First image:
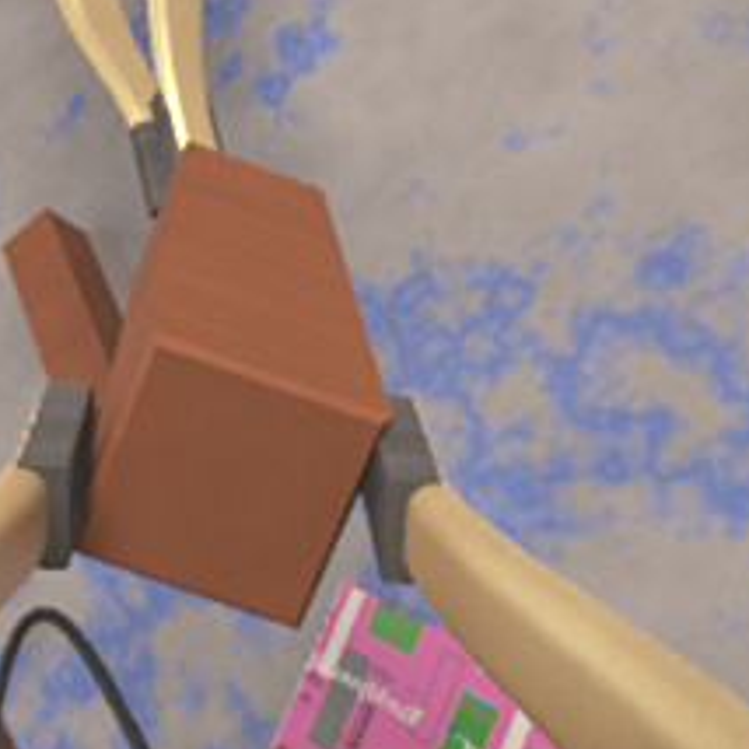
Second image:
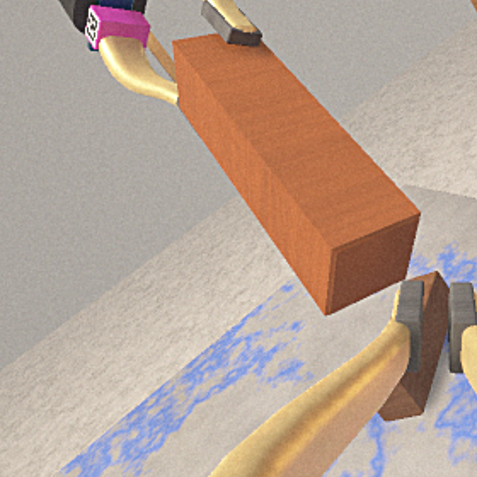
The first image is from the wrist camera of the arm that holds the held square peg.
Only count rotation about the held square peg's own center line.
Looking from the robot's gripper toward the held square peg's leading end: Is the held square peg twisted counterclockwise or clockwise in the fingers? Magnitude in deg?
19 deg clockwise

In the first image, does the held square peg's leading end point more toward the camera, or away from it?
Away
